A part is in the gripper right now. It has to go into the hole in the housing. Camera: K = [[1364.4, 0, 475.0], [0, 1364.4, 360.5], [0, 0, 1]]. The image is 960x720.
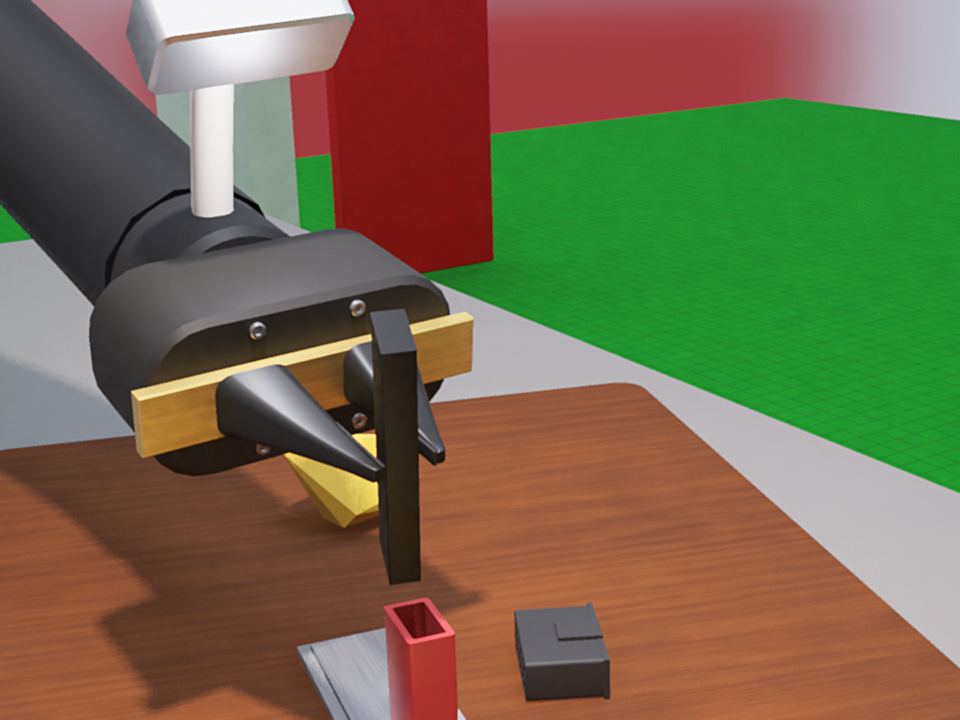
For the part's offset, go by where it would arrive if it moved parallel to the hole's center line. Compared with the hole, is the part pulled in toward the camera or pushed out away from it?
Pulled in
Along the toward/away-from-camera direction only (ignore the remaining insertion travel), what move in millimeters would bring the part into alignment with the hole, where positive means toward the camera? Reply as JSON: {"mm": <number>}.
{"mm": -1}
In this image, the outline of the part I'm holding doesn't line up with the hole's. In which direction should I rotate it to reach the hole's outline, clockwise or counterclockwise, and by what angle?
Counterclockwise, 9°.
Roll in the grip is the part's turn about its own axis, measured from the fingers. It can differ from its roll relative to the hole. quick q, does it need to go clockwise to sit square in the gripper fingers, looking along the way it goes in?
no
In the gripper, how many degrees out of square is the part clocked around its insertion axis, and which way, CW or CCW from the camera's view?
20° CW
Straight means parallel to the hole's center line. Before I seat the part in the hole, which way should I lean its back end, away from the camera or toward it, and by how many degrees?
Away from the camera, by 17 degrees.
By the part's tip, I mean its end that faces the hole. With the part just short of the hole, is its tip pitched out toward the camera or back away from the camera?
Back away from the camera
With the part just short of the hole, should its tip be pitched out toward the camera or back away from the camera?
Out toward the camera
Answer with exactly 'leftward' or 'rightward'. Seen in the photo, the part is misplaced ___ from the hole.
leftward
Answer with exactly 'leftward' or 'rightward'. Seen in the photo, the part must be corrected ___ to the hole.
rightward
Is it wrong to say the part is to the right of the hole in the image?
Yes
